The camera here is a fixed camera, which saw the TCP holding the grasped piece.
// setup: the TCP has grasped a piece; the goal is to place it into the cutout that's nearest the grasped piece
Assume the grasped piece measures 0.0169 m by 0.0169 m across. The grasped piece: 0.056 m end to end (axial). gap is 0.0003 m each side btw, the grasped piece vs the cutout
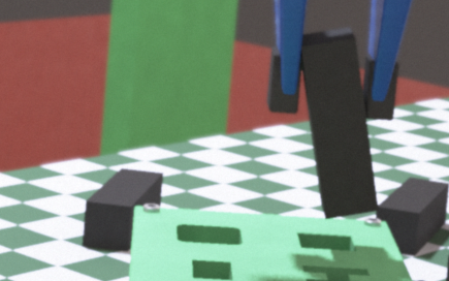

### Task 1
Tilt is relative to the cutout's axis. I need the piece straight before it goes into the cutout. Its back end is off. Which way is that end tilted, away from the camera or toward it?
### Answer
Toward the camera.

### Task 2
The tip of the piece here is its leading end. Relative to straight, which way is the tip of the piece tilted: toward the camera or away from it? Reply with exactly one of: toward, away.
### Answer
away

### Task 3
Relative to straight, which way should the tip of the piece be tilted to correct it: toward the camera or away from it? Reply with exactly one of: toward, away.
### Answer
toward

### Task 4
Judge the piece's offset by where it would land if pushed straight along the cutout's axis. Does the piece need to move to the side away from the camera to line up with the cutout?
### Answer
Yes

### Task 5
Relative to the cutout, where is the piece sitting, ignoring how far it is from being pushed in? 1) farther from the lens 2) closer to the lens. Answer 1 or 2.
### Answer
2

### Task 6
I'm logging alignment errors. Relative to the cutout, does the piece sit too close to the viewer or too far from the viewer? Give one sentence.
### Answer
It sits too close to the viewer.

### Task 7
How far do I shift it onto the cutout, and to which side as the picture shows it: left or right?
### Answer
6.2 mm to the left

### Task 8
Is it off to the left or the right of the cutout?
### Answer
right

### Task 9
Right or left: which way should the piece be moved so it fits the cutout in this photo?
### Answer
left

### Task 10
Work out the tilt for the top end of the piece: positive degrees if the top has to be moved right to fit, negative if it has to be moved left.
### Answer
+13°

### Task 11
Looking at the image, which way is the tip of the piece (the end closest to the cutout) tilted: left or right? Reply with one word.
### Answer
right
